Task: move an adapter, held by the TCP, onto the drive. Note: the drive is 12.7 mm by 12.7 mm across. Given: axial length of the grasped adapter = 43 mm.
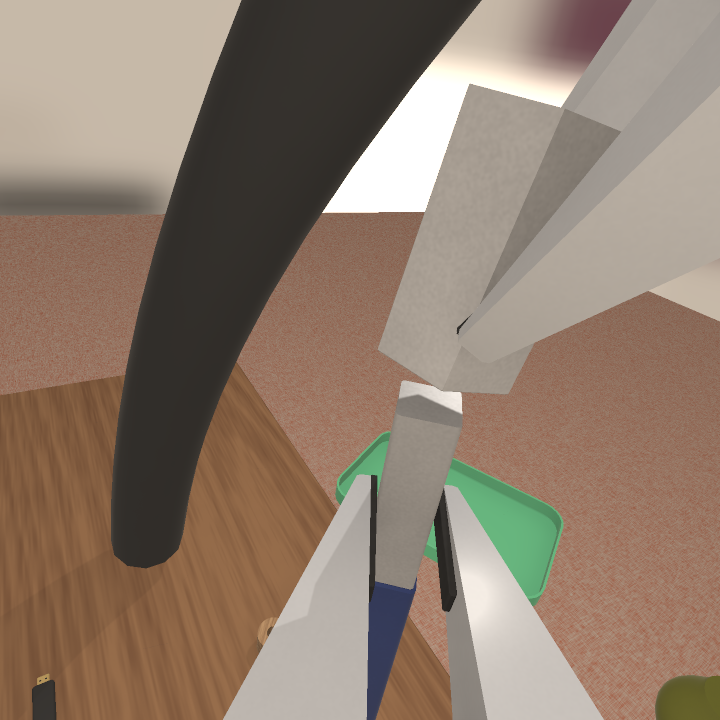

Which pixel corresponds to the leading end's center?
(442, 356)

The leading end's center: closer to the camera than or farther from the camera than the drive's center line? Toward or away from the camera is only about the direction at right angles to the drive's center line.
Farther

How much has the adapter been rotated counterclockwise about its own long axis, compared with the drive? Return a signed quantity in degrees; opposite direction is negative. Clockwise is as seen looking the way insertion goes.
-1

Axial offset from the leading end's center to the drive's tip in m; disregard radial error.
0.0096 m

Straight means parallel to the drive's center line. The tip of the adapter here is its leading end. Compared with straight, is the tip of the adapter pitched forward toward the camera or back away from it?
The tip is pitched forward toward the camera.

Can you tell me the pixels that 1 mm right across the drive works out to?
5.1

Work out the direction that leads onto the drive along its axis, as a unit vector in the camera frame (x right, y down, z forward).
[-0.13, 0.85, 0.50]

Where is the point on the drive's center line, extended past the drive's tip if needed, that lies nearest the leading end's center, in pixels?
(440, 361)

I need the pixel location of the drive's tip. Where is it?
(430, 402)

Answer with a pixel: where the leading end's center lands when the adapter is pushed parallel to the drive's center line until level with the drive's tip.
(432, 397)

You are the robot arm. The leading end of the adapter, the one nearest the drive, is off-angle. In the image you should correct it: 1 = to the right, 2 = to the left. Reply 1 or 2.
1

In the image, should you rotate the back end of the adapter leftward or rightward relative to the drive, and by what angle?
Leftward, 8°

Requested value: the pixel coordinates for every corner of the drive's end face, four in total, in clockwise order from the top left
(401, 379), (461, 391), (462, 428), (395, 414)
